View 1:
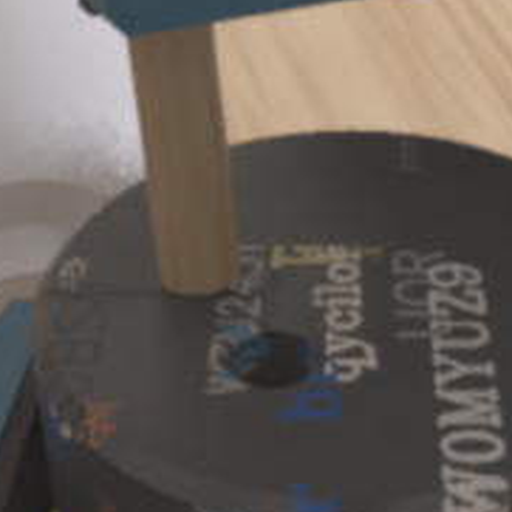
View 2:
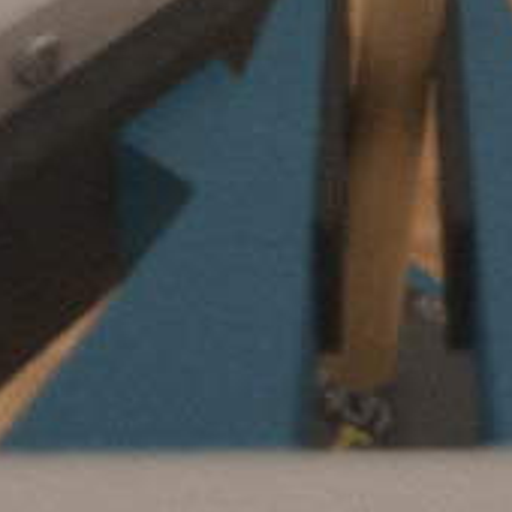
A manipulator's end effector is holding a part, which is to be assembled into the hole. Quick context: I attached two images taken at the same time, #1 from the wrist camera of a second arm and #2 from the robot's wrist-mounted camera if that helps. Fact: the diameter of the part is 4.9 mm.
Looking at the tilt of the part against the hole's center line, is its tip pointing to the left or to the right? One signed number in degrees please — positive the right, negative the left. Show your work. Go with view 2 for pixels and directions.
Tip at (358, 369)
30 mm back along its center line: (402, 11)
If it were straight, that would be at (351, 11)
The difference has a component of 50.8 px to the right
At about 16.26 px/mm, that's 50.8 / 16.26 = 3.1 mm
Its rear end leans asin(3.1 / 30) = 6° that way, so its tip points to the left
Answer: -6
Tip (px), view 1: (202, 280)
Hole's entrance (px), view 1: (272, 353)
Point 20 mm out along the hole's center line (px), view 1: (260, 34)
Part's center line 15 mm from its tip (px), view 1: (172, 49)
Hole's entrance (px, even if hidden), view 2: (245, 376)
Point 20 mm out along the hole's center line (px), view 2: (230, 148)
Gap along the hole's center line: 0.3 mm
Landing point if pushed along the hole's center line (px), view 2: (358, 373)
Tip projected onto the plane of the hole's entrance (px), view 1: (202, 285)
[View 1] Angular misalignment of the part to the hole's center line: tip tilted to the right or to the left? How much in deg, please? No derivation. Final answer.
Right, 3 degrees
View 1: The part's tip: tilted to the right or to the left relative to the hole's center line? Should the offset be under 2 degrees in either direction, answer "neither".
Right
